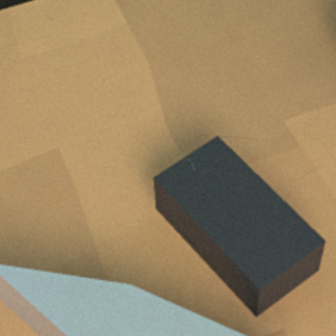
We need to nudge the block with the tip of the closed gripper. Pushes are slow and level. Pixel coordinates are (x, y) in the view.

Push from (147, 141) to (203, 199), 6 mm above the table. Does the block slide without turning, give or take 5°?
Yes
